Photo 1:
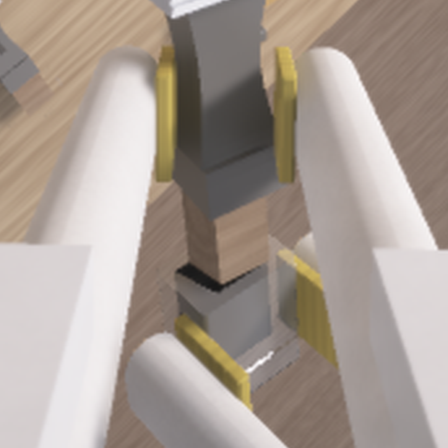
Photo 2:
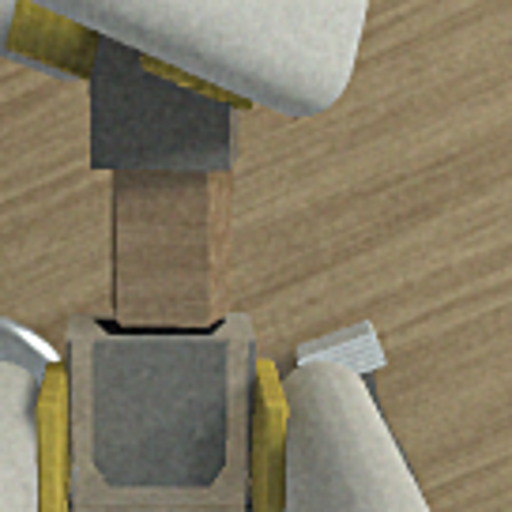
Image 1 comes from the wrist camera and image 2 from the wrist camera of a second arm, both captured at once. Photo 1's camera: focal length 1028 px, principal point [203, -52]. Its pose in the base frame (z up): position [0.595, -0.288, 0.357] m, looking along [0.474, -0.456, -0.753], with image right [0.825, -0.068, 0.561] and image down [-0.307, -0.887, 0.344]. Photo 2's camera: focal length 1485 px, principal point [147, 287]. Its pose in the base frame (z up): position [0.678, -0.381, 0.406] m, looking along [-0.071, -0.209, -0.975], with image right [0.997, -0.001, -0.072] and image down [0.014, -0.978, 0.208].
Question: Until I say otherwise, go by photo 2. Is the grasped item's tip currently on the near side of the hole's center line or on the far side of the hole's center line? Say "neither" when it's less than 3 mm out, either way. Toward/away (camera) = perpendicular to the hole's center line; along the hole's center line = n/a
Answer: neither
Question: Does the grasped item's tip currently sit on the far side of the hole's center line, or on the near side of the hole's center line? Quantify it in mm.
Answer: near side, 1.5 mm
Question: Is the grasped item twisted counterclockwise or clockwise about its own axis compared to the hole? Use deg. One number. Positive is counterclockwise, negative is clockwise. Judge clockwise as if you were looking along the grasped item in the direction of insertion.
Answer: -8
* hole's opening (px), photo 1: [225, 262]
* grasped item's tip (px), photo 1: [234, 260]
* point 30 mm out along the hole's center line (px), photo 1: [213, 124]
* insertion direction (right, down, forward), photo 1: [0.08, 0.89, 0.45]
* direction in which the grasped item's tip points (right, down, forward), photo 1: [0.08, 0.89, 0.45]
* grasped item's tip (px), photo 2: [166, 318]
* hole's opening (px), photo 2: [160, 326]
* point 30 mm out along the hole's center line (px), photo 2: [160, 59]
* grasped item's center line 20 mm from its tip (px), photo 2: [167, 141]
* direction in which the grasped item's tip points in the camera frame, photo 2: [0.00, 0.98, 0.20]
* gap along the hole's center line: 1.2 mm
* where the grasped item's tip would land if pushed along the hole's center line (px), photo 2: [166, 329]
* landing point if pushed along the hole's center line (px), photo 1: [234, 265]
